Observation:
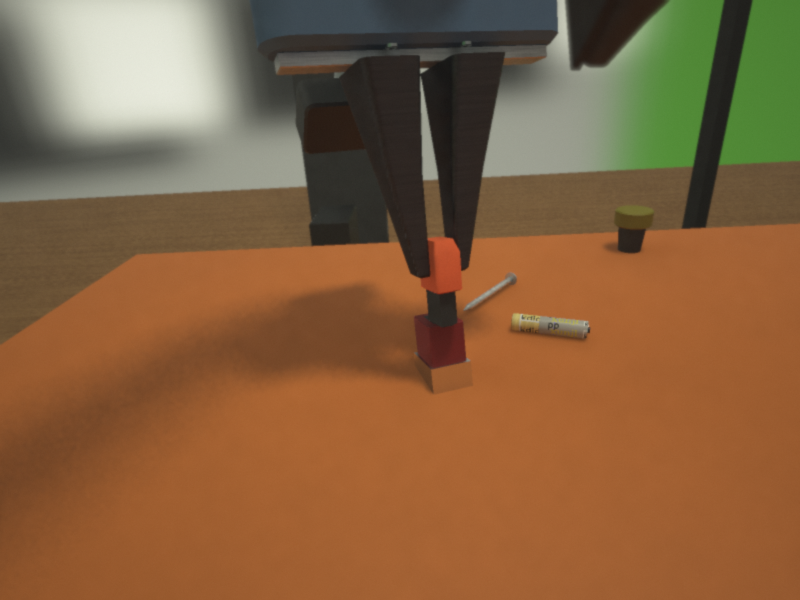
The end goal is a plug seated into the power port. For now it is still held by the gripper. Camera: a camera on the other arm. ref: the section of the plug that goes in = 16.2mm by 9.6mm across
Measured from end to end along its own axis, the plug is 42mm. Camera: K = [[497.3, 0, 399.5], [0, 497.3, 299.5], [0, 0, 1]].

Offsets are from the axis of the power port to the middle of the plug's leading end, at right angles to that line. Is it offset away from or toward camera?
Toward

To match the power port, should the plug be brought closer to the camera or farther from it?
Farther

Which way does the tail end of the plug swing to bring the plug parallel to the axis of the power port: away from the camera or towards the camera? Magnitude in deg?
0 degrees

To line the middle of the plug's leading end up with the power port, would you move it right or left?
left

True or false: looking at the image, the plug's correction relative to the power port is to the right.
False

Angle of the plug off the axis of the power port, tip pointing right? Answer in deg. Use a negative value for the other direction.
-1
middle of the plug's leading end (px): [443, 322]
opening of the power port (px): [437, 318]
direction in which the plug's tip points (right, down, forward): [0.10, 0.97, 0.23]
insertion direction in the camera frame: [0.11, 0.96, 0.24]
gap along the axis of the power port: 1.1 mm
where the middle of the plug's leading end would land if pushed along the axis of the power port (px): [444, 324]
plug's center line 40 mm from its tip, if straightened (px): [436, 242]
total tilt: 1 degree
